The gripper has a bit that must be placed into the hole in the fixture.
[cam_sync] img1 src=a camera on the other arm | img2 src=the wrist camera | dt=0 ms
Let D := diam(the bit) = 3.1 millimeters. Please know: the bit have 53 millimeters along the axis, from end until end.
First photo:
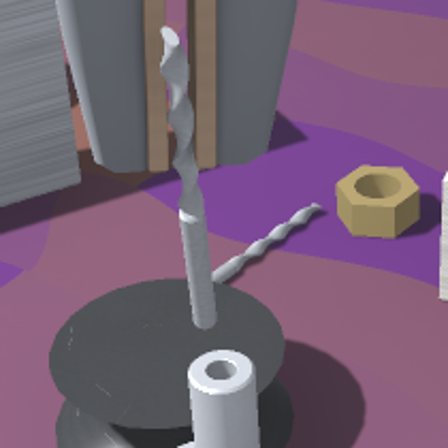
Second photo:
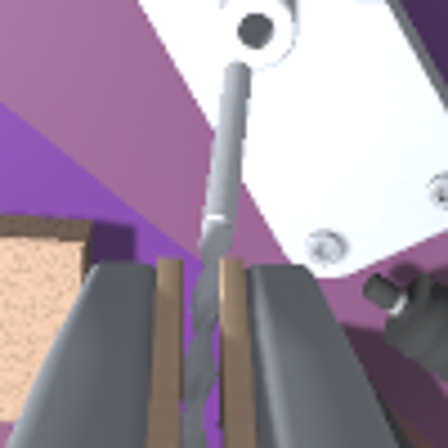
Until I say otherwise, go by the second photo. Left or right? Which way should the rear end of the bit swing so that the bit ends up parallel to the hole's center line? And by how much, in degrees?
1° right
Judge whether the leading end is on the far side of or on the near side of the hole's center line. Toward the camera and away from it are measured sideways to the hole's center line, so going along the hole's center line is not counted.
Far side
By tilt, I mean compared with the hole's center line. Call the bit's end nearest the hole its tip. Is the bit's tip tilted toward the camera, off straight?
Yes.
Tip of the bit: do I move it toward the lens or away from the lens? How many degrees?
Away from the lens, 19°
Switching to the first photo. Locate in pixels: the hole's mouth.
(221, 369)
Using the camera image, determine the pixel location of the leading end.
(205, 320)
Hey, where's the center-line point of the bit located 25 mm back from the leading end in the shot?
(190, 204)
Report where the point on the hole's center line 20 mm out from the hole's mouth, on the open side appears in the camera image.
(211, 249)
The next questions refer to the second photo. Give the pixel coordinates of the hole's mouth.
(256, 31)
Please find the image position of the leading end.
(238, 70)
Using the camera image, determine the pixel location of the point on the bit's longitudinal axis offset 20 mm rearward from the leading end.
(222, 200)
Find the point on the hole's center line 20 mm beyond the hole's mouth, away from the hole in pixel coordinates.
(251, 91)
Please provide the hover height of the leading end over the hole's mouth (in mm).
9.8
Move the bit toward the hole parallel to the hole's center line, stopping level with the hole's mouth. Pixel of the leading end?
(241, 42)
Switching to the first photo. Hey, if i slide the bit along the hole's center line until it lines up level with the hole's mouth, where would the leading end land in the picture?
(210, 377)
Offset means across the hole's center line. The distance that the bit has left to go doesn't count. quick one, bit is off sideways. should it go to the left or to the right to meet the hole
to the right
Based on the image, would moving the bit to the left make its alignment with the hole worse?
Yes
